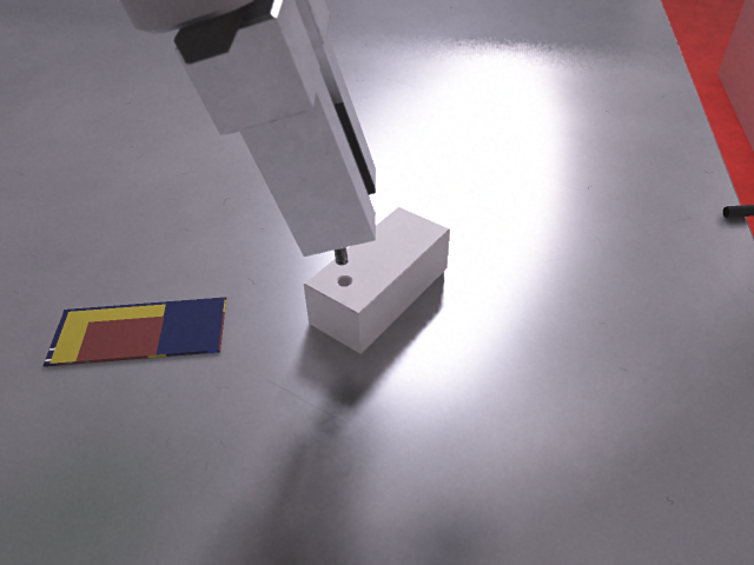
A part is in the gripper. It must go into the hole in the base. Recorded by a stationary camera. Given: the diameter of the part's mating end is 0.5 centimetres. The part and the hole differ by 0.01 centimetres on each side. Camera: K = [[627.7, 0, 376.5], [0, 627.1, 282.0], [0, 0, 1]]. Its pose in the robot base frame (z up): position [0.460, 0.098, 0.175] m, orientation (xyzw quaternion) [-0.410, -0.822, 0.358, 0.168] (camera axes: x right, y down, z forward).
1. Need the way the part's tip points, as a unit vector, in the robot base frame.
[-0.09, -0.03, -1.00]

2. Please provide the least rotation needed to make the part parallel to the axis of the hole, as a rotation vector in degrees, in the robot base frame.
[2, -5, 0]

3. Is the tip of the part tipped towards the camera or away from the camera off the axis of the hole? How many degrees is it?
away, 5°

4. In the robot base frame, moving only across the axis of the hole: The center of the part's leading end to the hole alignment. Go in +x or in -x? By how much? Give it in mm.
-x, 0.7 mm

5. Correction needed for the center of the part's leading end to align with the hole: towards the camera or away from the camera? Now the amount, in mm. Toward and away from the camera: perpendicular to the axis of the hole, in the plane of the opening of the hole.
away, 0.6 mm

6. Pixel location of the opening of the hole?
(344, 281)

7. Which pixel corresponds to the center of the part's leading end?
(342, 260)

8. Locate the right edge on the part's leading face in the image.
(348, 260)

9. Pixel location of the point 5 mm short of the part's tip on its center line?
(340, 251)

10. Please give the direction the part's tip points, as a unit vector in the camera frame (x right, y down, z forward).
[0.05, 0.66, 0.75]

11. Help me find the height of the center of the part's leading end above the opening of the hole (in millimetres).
10.7 mm

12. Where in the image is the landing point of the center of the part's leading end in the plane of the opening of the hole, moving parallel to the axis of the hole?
(343, 282)
